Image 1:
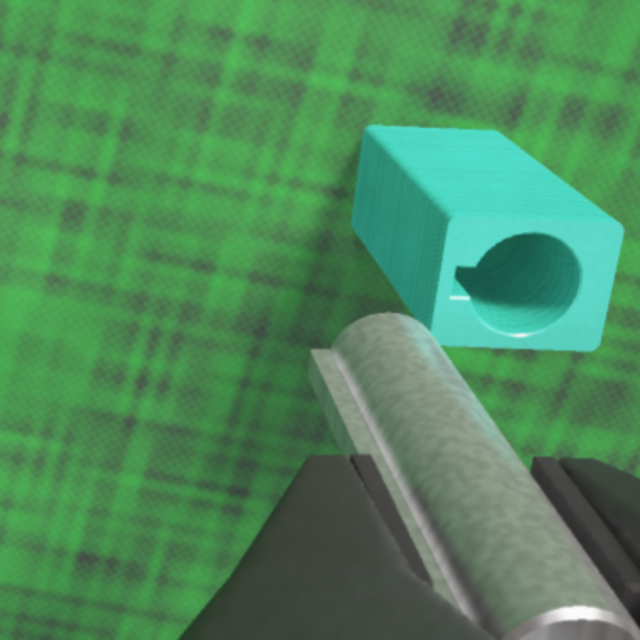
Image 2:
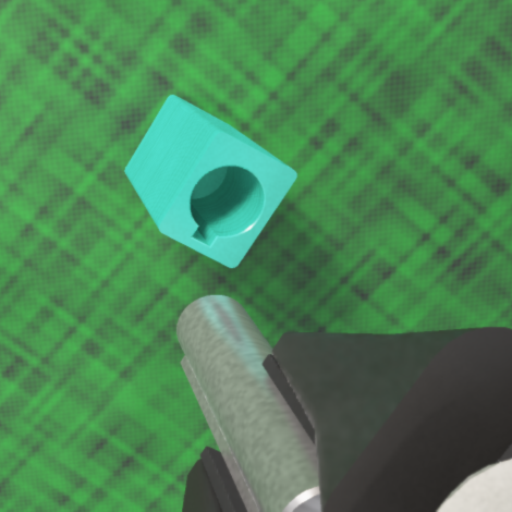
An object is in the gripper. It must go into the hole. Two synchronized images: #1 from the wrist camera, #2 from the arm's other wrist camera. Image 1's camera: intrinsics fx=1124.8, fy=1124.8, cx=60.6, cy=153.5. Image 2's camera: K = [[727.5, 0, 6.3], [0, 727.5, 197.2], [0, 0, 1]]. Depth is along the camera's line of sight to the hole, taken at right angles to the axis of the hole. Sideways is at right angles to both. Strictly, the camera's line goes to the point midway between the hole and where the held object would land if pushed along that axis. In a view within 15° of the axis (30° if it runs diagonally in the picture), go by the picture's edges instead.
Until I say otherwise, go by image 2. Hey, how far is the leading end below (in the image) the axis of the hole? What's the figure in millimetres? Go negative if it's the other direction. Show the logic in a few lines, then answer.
Leading end at [211, 326], hole at [227, 202]
Gap along the axis ≈ 10.3 mm
Pushed straight in, it lands at [198, 302]
Its miss has a component of 101.2 px toward the bottom of the picture
Scale that way ≈ 4.62 px/mm
Offset = 101.2 / 4.62 = 21.9 mm
Answer: +21.9

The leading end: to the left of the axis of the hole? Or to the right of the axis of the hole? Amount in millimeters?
Left, 4.0 mm

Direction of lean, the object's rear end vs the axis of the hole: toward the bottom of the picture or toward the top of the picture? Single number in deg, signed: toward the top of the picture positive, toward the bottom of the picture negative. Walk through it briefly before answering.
Leading end at [211, 326]
30 mm back along its center line: [266, 419]
If it were straight, that would be at [266, 419]
The difference has a component of 0.0 px toward the bottom of the picture
At about 5.64 px/mm, that's 0.0 / 5.64 = 0.0 mm
Its rear end leans asin(0.0 / 30) = 0° that way
Answer: 0

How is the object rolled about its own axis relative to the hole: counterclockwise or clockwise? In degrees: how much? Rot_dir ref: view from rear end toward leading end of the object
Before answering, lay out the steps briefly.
Across its leading end, its midline runs from [191, 357] to [232, 294]
Matched to the hole, that would run from [191, 357] to [233, 295]
So it's rolled about 2° counterclockwise
Answer: Counterclockwise, 2°
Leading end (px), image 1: [381, 361]
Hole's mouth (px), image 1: [525, 285]
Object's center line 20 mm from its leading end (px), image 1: [433, 450]
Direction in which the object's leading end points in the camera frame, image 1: [-0.01, -0.31, 0.95]
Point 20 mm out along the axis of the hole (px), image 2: [262, 238]
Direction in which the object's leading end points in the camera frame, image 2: [-0.01, -0.31, 0.95]
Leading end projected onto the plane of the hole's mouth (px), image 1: [359, 324]
